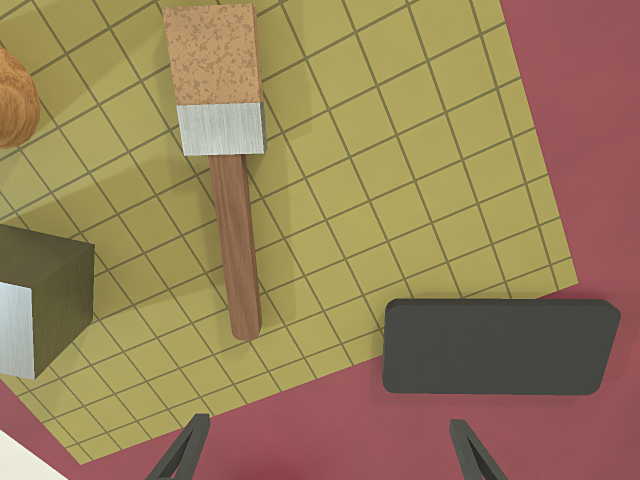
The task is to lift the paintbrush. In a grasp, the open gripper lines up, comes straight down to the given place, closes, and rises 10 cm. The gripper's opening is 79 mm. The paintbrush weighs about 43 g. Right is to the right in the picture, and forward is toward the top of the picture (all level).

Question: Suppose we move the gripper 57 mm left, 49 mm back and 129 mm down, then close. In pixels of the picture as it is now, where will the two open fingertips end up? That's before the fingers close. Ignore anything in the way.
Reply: (187, 325) and (304, 327)

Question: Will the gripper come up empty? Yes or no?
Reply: No
